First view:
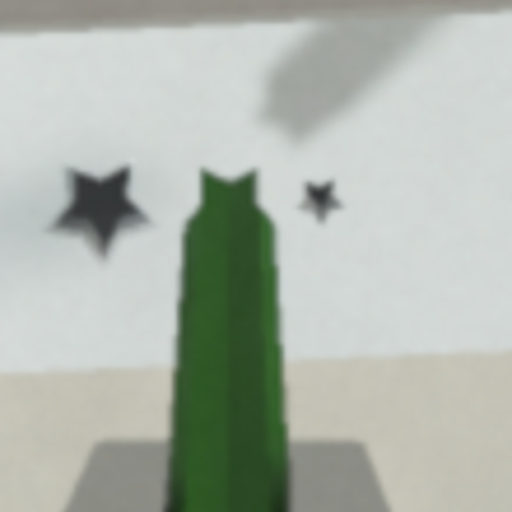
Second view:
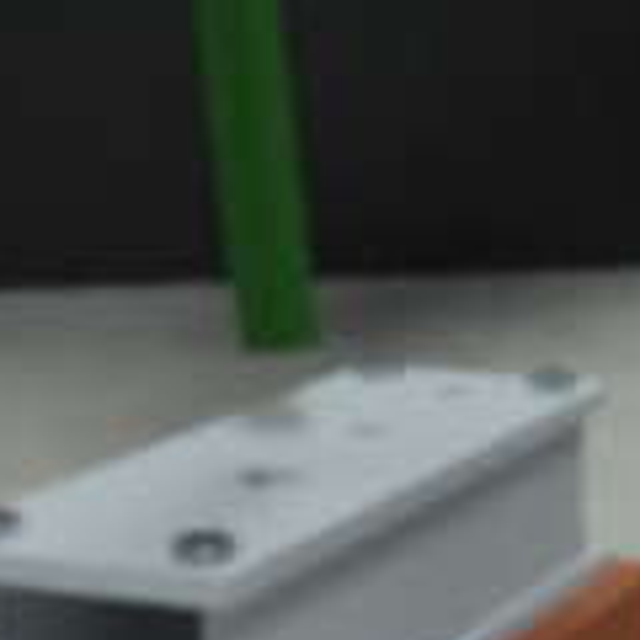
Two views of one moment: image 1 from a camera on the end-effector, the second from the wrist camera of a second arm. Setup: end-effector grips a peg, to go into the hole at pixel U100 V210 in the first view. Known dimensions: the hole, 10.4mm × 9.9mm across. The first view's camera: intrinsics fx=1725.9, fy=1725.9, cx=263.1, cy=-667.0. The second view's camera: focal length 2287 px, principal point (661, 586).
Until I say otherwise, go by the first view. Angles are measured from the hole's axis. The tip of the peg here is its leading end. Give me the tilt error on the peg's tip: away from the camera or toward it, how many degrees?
Away from the camera, 6°
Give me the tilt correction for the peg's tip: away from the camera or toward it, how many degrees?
Toward the camera, 6°
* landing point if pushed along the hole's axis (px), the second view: (288, 443)
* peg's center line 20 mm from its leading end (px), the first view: (229, 303)
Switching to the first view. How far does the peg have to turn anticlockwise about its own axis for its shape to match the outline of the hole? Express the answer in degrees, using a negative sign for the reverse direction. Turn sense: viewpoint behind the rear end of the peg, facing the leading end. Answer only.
3
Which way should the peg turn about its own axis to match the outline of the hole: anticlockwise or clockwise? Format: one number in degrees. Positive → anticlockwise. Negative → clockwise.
3
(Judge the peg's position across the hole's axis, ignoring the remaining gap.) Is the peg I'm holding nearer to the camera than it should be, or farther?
It's nearer than it should be.
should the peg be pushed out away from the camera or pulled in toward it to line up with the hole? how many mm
pushed out away from the camera, 7 mm
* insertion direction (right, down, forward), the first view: [0.00, 0.00, 1.00]
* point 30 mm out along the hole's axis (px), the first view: (68, 386)
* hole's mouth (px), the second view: (265, 475)
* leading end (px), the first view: (229, 207)
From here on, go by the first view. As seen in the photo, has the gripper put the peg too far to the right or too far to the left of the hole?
It has put it too far to the right.
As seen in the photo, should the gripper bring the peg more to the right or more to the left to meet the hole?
It should bring it more to the left.
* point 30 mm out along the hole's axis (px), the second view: (249, 192)
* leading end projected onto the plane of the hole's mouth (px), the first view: (231, 155)
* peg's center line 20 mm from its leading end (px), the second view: (261, 168)
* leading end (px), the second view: (283, 349)
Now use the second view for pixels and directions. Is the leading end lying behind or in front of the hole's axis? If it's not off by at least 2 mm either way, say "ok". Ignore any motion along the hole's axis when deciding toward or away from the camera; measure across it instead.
behind
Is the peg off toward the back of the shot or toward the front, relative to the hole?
Toward the back
